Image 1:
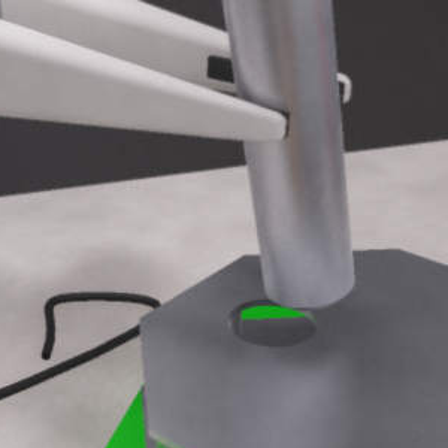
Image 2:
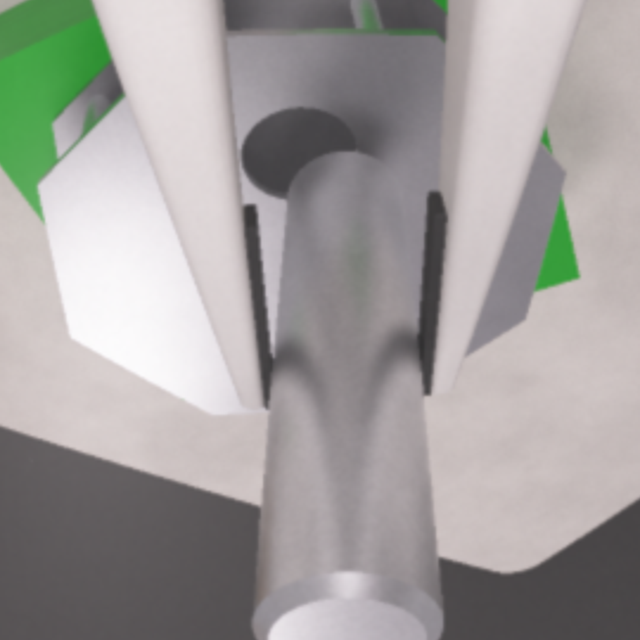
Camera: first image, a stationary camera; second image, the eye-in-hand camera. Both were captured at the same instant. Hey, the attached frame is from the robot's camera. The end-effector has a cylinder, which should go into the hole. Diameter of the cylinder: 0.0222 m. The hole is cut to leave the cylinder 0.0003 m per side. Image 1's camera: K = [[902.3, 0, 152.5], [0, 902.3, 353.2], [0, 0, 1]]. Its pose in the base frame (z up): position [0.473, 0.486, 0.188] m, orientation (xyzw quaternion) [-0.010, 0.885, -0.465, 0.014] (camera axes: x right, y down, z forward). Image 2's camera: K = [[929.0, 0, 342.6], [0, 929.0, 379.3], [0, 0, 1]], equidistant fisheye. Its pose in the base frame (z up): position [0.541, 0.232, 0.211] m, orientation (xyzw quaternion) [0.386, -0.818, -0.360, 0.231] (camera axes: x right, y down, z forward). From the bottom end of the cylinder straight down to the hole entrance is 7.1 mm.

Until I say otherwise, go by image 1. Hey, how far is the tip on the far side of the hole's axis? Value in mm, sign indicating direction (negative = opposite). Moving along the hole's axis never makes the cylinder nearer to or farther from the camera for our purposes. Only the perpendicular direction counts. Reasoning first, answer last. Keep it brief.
Image 1: tip at (310, 291), hole at (272, 322)
Image 2: tip at (345, 197), hole at (299, 155)
Let g be the gap along the axis, d the offset away from image 1's camera, and s the offset to the right in image 1
s ≈ 8.8 mm
In image 1 it looks 8.4 mm out along the axis: 0.84 g + 0.53 d - 0.01 s = 8.4
In image 2 it looks 8.0 mm across the axis (right is positive): 0.9 d + 0.43 s = 8.0
Solving: g = 7.1 mm, d = 4.7 mm
Final answer: 4.7
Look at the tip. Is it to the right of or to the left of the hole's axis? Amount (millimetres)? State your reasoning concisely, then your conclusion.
Tip at (310, 291), hole at (272, 322)
Gap along the axis ≈ 7.1 mm
Pushed straight in, it lands at (307, 315)
Its miss has a component of 34.9 px right
Scale that way ≈ 3.96 px/mm
Offset = 34.9 / 3.96 = 8.8 mm
Final answer: right, 8.8 mm
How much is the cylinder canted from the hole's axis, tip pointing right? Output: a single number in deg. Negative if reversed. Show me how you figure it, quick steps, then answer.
Tip at (310, 291)
50 mm back along its center line: (288, 98)
If it were straight, that would be at (328, 95)
The difference has a component of 40.5 px left
At about 4.57 px/mm, that's 40.5 / 4.57 = 8.9 mm
Its back end leans asin(8.9 / 50) = 10° that way, so its tip points right
Final answer: 10
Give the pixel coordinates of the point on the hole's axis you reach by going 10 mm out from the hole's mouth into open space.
(274, 287)
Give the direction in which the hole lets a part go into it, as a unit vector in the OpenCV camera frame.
[0.02, 0.82, 0.57]
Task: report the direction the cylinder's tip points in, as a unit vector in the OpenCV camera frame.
[0.19, 0.82, 0.54]
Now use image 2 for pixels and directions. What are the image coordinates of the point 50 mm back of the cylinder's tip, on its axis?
(346, 367)
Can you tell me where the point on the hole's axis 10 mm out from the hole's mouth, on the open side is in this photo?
(302, 187)
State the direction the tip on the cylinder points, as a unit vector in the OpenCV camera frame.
[0.00, -0.67, 0.75]
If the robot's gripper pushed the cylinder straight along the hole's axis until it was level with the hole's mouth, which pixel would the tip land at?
(341, 174)
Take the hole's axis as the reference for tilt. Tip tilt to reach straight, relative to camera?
9° toward the camera.
